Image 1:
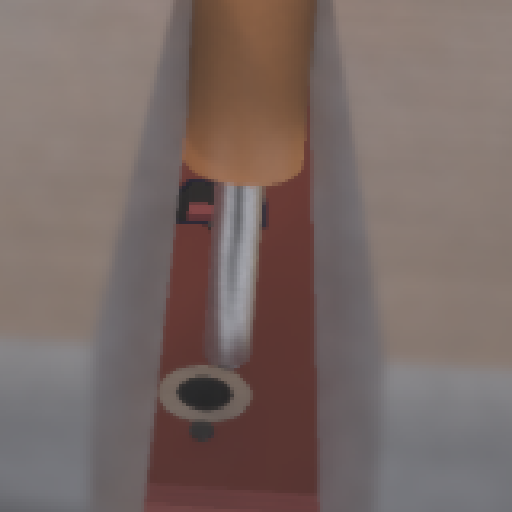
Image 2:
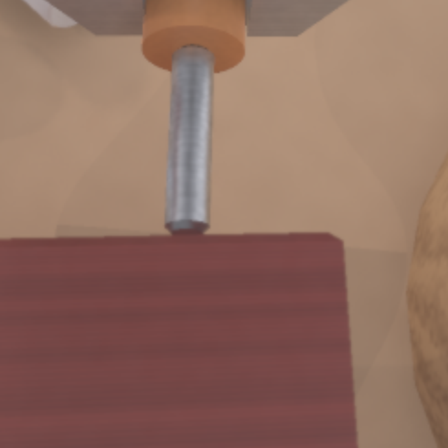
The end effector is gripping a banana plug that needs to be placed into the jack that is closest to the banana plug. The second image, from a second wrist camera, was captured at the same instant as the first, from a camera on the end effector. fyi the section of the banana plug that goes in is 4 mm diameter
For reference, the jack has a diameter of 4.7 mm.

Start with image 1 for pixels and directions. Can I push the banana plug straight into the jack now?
No. Shift the banana plug 1.6 mm to the left. Then slide it straight in.
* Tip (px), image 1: (225, 359)
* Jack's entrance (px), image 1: (204, 393)
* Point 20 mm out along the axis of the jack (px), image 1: (213, 173)
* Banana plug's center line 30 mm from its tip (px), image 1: (253, 17)
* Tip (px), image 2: (186, 233)
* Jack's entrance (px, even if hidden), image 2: (167, 272)
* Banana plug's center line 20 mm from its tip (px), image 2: (194, 33)
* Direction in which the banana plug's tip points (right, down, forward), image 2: [0.02, 0.91, -0.42]
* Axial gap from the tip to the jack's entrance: 3.4 mm
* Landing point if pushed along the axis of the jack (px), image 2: (186, 271)
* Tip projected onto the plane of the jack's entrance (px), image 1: (224, 395)
